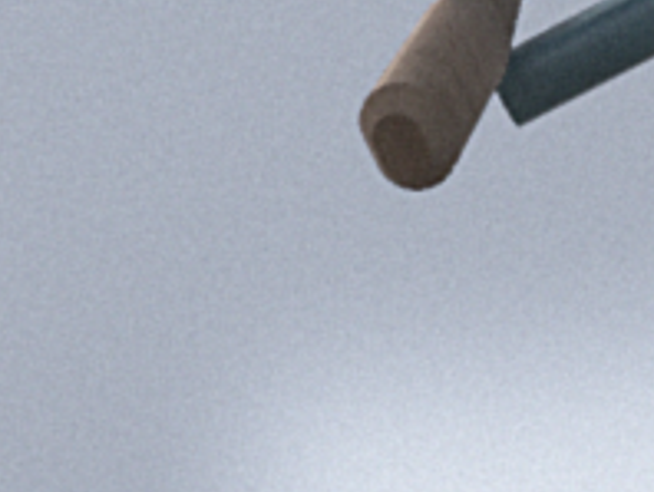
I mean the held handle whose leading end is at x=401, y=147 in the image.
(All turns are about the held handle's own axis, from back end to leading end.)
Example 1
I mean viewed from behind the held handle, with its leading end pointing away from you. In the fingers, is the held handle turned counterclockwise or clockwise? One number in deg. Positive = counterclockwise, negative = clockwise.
3.5
